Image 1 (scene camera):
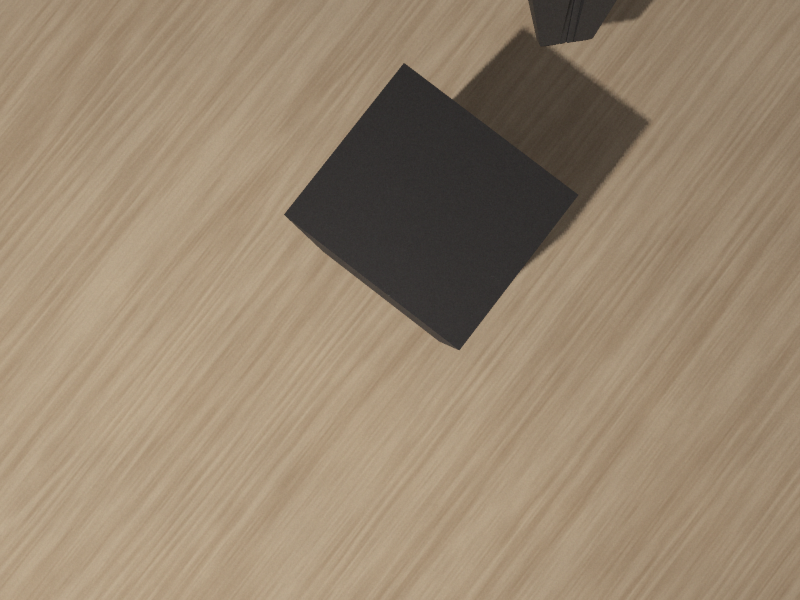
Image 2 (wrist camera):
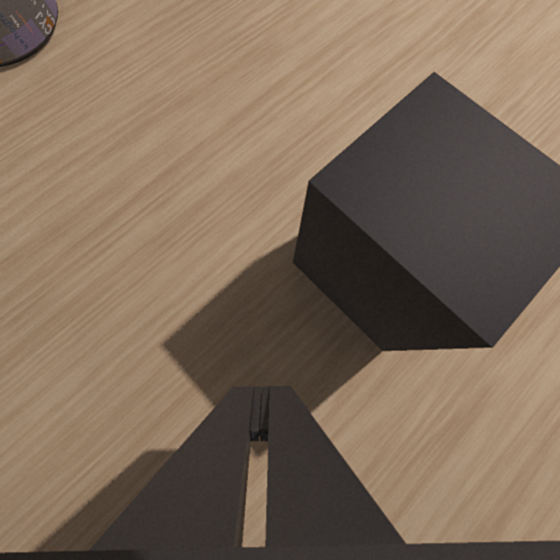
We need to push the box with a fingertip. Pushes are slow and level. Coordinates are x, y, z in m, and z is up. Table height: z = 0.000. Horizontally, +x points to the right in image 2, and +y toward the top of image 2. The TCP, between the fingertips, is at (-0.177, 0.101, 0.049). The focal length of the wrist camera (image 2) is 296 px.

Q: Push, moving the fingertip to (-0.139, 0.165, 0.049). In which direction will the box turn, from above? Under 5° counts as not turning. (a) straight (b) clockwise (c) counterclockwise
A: b

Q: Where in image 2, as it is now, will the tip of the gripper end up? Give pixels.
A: (372, 202)

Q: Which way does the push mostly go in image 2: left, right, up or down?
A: up

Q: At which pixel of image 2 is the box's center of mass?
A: (402, 242)

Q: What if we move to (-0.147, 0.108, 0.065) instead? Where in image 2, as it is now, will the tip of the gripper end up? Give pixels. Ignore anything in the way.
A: (375, 368)

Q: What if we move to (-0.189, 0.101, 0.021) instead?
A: (234, 382)

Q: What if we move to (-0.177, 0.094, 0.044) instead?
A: (262, 410)

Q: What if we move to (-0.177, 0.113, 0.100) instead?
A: (248, 343)

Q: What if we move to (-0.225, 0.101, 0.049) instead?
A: (101, 391)

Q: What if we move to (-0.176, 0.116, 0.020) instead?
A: (268, 344)
